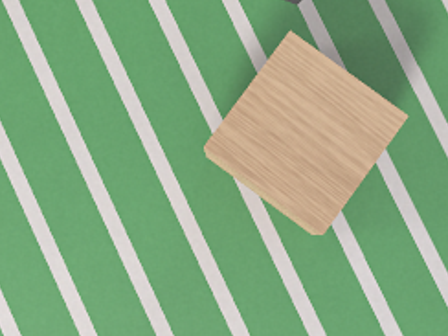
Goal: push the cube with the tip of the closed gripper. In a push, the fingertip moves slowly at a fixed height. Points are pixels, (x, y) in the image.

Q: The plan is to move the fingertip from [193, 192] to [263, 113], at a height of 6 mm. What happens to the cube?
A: It slides, and turns clockwise by about 40° (seen from above).
